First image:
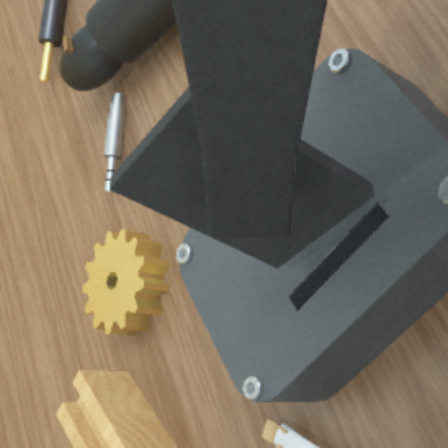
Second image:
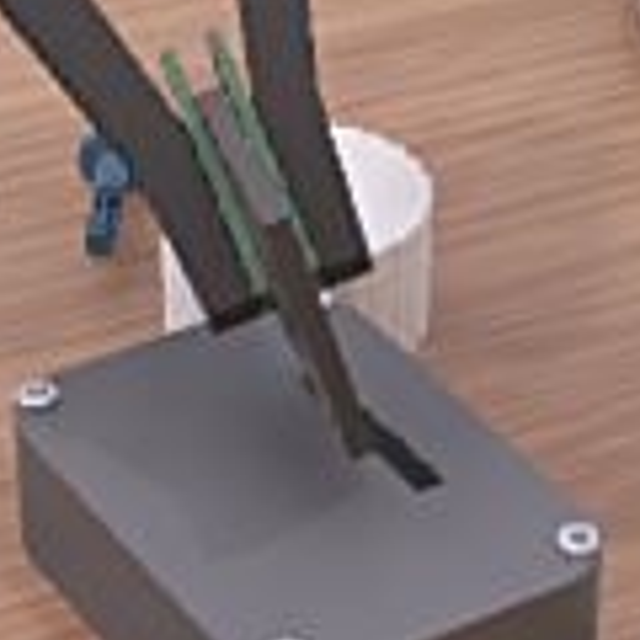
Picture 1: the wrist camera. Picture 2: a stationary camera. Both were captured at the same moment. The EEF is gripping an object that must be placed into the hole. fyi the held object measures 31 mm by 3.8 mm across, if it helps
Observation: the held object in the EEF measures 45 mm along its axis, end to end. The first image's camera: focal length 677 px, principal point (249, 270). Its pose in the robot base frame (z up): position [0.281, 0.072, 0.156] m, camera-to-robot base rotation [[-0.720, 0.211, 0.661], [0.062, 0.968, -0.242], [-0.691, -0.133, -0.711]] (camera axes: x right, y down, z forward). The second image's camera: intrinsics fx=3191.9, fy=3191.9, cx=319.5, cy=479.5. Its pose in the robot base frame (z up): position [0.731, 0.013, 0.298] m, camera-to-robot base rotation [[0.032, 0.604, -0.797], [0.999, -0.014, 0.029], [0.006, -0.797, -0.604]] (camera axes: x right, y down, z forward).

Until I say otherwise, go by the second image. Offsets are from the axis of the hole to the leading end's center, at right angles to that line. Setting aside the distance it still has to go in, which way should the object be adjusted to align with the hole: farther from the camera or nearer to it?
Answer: Nearer
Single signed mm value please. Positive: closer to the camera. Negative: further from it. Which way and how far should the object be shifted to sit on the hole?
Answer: 1.3
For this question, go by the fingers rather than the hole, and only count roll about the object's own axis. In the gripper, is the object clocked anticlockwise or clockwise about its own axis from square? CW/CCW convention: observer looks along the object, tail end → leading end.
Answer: Anticlockwise
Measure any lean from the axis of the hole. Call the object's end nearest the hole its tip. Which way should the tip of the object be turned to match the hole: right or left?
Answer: Left
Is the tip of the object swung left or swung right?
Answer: It's swung right.
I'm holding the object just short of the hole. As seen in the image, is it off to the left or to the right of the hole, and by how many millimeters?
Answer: To the left, 5.8 mm
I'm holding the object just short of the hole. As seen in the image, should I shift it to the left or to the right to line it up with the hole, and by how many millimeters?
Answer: To the right, 5.8 mm
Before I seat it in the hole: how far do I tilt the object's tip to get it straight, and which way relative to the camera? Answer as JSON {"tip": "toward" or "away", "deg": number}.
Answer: {"tip": "toward", "deg": 10}
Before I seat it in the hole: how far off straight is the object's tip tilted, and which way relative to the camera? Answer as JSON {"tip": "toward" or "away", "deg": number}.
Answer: {"tip": "away", "deg": 10}
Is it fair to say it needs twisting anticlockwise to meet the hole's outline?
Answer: Yes
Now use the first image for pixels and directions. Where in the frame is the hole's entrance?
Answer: (335, 258)
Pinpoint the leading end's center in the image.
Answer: (322, 228)
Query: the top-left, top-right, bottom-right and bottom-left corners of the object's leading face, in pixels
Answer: (277, 256), (372, 182), (375, 196), (278, 269)
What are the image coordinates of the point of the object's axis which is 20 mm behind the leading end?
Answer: (252, 191)
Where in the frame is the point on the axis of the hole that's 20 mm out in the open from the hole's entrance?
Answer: (277, 244)
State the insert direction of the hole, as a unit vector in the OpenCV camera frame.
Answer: [0.69, 0.13, 0.71]
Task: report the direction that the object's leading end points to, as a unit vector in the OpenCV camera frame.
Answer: [0.78, 0.36, 0.51]
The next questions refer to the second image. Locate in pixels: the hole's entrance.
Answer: (370, 428)
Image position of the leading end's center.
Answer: (329, 388)
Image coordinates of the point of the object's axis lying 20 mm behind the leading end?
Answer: (291, 287)
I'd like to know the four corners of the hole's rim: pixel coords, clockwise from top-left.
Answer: (296, 377), (323, 368), (446, 481), (418, 491)
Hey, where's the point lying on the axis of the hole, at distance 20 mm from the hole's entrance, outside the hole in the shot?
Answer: (372, 310)
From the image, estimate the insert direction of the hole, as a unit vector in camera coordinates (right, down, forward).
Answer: [-0.01, 0.80, 0.60]
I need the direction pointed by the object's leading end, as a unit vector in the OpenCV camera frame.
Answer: [0.26, 0.66, 0.70]
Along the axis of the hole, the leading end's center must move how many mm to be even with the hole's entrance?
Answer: 5.9 mm
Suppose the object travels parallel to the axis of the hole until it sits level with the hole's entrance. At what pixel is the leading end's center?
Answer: (328, 422)
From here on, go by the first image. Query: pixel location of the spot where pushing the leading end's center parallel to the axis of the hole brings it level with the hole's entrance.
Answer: (338, 233)
